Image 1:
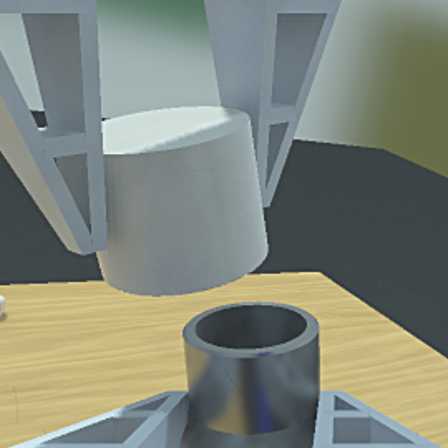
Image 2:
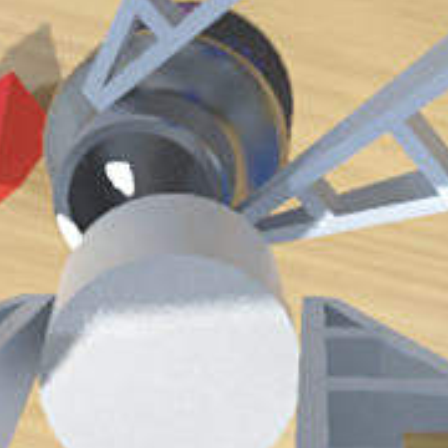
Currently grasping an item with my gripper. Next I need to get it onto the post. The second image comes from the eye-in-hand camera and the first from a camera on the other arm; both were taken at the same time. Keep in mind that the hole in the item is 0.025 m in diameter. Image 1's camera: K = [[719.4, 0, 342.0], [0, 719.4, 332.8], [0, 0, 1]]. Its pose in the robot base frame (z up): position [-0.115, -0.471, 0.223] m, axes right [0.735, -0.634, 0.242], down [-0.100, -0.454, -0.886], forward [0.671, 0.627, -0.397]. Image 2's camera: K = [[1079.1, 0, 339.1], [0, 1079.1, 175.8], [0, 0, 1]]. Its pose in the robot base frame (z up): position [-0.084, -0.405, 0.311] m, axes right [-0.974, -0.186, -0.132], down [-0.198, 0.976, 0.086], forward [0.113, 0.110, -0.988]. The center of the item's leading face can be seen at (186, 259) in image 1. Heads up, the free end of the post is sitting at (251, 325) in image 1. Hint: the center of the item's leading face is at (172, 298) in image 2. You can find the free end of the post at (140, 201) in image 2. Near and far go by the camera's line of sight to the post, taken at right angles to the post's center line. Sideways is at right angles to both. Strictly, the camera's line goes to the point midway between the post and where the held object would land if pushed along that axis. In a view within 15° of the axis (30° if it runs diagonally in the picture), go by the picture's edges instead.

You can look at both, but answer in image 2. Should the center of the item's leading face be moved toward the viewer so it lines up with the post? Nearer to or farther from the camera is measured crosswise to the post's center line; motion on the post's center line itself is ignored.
yes
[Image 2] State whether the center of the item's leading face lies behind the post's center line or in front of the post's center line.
behind
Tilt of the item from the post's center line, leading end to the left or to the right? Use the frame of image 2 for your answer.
left
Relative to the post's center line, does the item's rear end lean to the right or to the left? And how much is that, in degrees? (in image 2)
7° right
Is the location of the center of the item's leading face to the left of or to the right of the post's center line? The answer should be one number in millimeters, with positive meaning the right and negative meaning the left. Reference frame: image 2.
+8.8
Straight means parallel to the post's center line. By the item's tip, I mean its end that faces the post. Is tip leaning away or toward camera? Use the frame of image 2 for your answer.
away
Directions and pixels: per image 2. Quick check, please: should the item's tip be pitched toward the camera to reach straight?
Yes
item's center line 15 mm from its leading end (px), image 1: (169, 175)
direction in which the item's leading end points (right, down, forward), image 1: [0.08, 0.86, 0.50]
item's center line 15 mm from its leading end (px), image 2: (172, 347)
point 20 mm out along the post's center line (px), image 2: (113, 252)
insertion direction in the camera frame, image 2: [-0.02, -0.27, 0.96]
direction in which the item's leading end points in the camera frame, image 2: [-0.15, -0.27, 0.95]
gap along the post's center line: 11.6 mm
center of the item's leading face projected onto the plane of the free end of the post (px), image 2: (183, 266)
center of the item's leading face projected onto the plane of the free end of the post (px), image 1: (192, 321)
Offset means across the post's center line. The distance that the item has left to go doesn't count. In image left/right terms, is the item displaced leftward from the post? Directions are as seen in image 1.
Yes
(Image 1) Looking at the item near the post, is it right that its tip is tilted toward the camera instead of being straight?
No
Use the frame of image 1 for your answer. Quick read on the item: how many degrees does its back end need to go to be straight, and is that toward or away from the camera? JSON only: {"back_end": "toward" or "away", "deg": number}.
{"back_end": "away", "deg": 5}
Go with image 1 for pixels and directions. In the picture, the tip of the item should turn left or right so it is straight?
left
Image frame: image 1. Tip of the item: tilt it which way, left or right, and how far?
5° to the left
